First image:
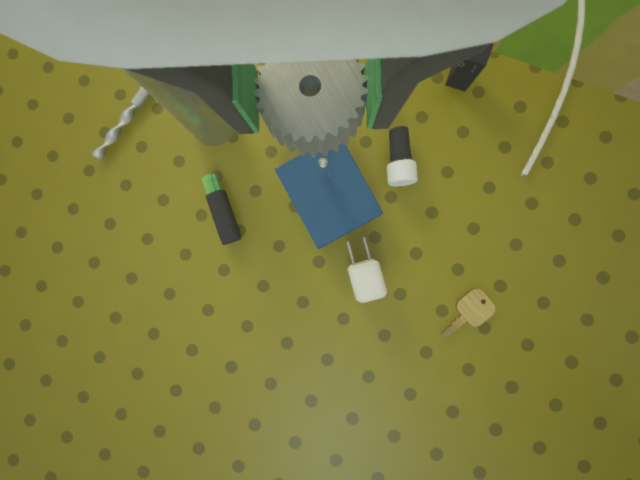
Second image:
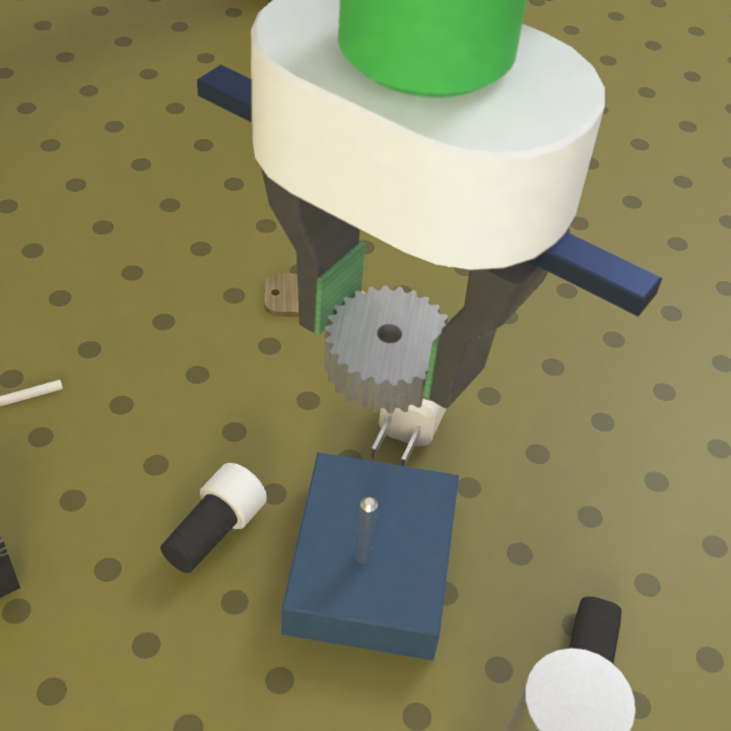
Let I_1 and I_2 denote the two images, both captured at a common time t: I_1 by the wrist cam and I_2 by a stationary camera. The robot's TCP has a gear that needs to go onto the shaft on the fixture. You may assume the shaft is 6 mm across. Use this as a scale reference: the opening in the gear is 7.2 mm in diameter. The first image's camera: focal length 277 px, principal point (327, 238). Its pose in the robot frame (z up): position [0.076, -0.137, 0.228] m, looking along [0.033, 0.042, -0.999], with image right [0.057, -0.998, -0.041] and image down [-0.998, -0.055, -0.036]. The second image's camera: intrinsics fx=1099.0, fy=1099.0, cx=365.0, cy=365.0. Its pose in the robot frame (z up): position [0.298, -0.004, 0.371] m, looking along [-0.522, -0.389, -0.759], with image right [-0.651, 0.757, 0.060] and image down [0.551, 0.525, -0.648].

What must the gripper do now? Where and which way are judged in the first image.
Tilt the gear's tail end 2° toward the viewer, pivoting on its leading end. Move the gear 0.5 mm to the left and 2.3 mm away from the viewer. Then push it straight on.
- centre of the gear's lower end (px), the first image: (314, 108)
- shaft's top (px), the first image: (322, 161)
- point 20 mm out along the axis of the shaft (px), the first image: (320, 150)
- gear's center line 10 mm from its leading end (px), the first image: (311, 92)
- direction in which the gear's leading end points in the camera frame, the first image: [0.06, 0.07, 1.00]
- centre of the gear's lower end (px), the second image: (386, 362)
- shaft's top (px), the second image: (369, 501)
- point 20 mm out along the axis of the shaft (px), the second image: (373, 467)
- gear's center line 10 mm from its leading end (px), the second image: (388, 341)
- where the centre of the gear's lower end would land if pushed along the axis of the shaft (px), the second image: (371, 496)
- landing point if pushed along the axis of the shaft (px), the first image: (324, 165)
